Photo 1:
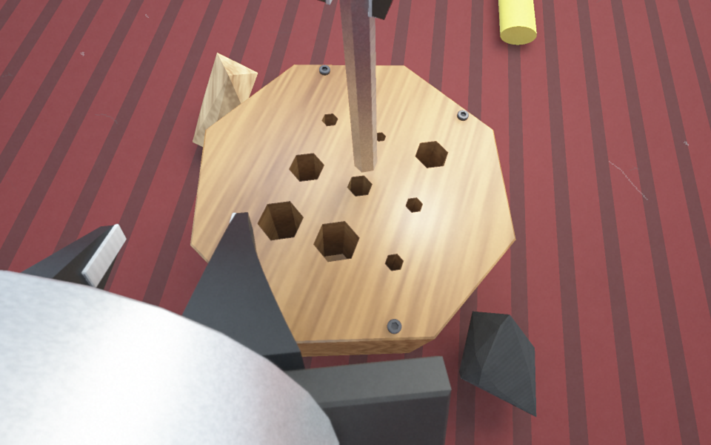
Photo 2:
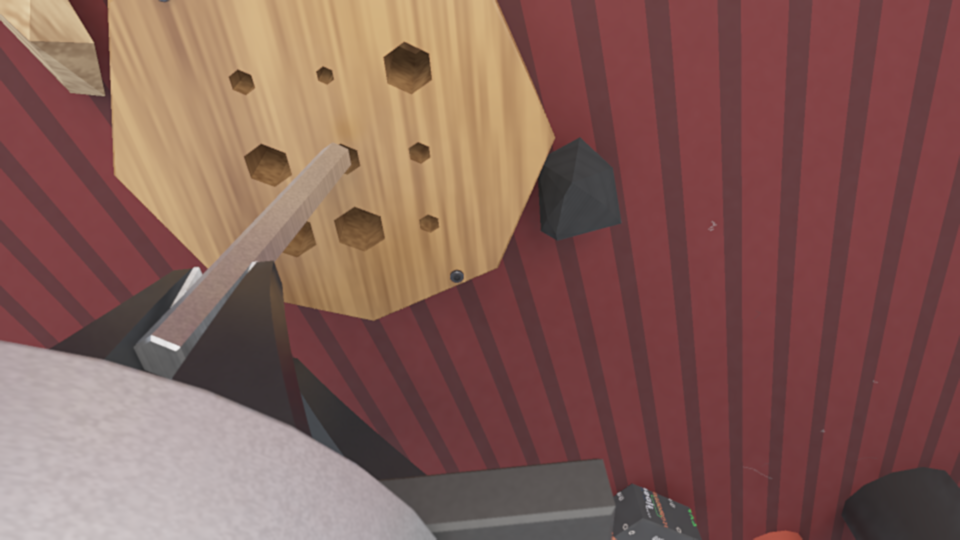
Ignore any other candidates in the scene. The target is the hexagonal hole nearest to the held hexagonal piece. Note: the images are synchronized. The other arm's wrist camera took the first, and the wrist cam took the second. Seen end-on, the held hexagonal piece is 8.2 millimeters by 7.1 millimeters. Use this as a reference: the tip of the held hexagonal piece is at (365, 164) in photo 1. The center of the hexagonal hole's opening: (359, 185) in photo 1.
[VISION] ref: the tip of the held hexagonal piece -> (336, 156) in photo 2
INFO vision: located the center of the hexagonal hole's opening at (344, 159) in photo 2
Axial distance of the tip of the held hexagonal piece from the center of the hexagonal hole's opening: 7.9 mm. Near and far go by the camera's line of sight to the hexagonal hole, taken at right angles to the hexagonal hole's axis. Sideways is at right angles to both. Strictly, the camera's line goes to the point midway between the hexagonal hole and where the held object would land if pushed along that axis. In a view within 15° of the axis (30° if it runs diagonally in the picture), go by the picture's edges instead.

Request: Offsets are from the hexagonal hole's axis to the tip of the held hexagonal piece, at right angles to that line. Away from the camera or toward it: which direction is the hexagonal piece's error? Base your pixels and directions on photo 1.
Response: Away from the camera.

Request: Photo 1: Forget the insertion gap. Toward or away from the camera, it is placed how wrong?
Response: Too far away from the camera

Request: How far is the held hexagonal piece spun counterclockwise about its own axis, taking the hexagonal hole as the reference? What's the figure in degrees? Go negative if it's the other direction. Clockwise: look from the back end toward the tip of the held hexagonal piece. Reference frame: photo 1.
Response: 0.8

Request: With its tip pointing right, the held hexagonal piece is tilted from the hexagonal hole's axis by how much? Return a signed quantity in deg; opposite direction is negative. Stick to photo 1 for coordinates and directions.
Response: 7.1

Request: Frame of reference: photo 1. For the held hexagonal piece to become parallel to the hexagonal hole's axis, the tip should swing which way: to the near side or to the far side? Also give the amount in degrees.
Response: far side, 7.4°

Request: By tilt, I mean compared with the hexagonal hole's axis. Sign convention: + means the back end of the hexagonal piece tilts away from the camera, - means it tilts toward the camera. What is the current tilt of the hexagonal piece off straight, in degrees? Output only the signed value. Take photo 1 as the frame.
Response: +7.4
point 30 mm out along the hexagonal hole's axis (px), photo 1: (365, 137)
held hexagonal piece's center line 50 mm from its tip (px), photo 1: (359, 34)
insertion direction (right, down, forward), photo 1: [-0.05, 0.39, 0.92]
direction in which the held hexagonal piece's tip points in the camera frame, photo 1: [0.06, 0.52, 0.85]
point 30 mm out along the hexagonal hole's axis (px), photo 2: (327, 215)
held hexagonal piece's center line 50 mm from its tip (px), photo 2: (254, 251)
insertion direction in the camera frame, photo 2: [-0.06, -0.60, 0.80]
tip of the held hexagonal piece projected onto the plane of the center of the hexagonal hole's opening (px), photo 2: (341, 144)
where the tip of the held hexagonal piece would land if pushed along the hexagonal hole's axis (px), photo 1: (364, 175)

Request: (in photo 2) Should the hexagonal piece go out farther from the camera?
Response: Yes

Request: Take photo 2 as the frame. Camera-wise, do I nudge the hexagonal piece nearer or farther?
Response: farther

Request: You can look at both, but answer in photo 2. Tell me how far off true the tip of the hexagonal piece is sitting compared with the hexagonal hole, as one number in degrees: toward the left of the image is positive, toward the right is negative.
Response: -10.1°

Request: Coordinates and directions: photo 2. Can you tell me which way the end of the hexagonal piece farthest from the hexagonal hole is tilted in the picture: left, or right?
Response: Left
